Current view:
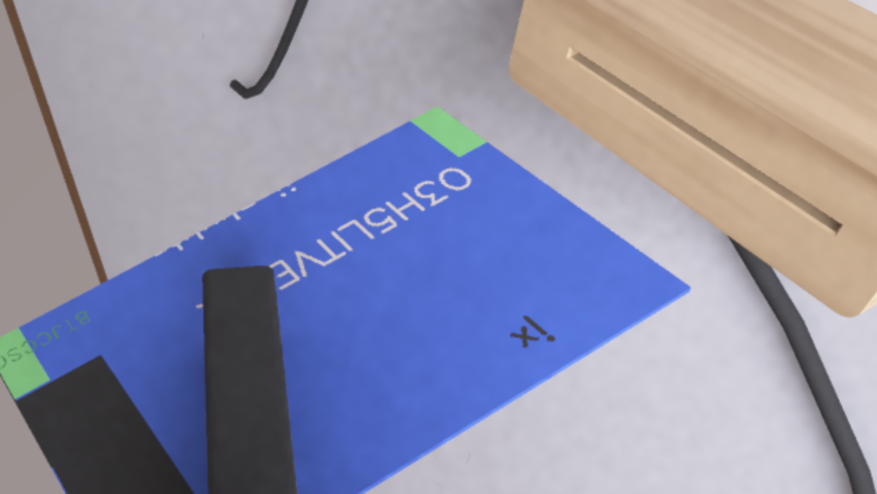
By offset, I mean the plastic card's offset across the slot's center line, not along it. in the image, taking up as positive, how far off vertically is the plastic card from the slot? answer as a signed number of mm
+1.2 mm
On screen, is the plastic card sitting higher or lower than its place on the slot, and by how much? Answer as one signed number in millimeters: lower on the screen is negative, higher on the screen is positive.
+1.2 mm
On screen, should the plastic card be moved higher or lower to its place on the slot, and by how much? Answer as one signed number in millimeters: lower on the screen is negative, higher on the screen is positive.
-1.2 mm
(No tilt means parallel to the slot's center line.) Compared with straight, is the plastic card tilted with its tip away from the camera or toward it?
It's tilted with its tip toward the camera.
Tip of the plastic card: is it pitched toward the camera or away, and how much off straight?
Toward, 5°
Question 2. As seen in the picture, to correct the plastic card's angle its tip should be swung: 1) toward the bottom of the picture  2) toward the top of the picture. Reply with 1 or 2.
1
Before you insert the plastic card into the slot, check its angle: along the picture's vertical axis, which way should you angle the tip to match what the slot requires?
Down
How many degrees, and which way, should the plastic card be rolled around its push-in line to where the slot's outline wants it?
3° clockwise.
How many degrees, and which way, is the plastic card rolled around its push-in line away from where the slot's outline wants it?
3° counterclockwise.
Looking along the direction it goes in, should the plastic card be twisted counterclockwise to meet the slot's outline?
No.
